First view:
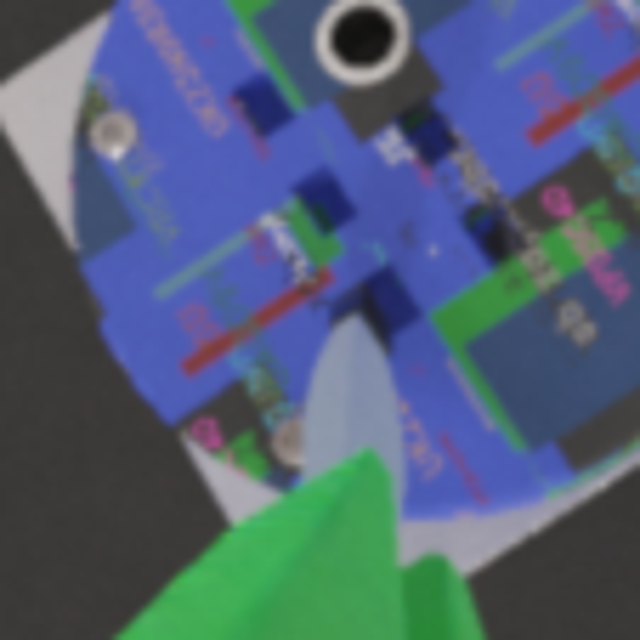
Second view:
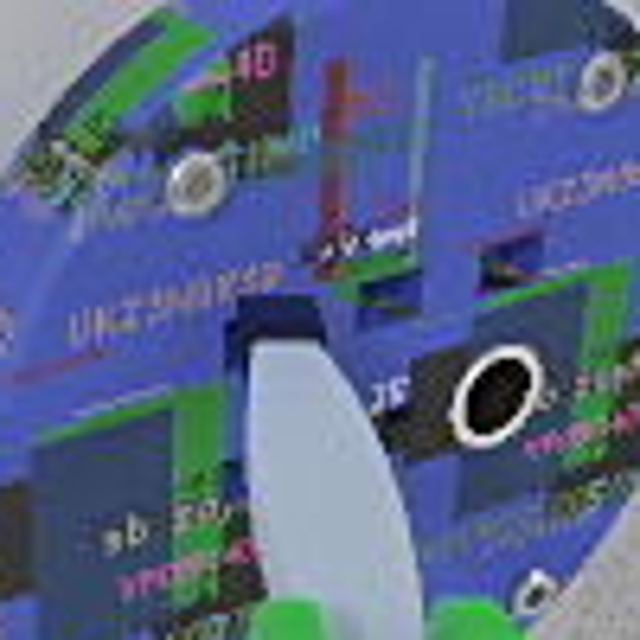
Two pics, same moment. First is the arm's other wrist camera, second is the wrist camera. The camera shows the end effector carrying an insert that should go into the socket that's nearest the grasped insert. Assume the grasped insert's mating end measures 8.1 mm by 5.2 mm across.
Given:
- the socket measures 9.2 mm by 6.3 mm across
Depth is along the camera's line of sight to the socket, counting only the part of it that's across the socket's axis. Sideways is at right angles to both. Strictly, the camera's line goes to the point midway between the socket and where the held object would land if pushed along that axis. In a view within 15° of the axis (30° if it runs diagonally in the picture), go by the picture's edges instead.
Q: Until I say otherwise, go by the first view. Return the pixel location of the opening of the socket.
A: [388, 300]
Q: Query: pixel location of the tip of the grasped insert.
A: [362, 312]
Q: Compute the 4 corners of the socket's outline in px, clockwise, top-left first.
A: [351, 286], [389, 260], [424, 315], [386, 341]
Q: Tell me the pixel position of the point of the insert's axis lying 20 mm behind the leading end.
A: [359, 362]
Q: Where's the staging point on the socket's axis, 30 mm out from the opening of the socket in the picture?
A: [338, 258]
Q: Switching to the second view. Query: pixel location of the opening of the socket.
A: [260, 338]
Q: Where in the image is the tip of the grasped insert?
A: [274, 316]
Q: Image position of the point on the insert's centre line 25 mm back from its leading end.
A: [299, 413]
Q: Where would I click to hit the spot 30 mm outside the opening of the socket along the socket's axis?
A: [436, 462]
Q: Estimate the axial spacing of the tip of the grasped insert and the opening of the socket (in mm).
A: 2.4
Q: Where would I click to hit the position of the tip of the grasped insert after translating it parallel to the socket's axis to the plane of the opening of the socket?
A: [261, 308]
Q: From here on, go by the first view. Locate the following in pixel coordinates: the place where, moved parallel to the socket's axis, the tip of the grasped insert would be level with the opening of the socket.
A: [366, 315]
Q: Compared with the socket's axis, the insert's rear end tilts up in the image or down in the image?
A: down
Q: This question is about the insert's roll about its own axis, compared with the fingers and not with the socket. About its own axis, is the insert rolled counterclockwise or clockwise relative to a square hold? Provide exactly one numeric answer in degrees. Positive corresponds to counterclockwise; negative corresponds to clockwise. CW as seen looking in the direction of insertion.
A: 0
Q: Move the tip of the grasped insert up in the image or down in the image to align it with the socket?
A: up
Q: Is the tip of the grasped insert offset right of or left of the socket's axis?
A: left
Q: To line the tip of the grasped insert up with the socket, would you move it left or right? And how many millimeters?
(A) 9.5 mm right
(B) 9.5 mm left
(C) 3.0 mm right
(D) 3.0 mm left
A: C
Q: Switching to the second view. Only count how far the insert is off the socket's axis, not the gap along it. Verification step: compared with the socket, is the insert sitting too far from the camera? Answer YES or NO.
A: NO
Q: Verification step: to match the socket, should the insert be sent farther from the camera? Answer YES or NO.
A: YES
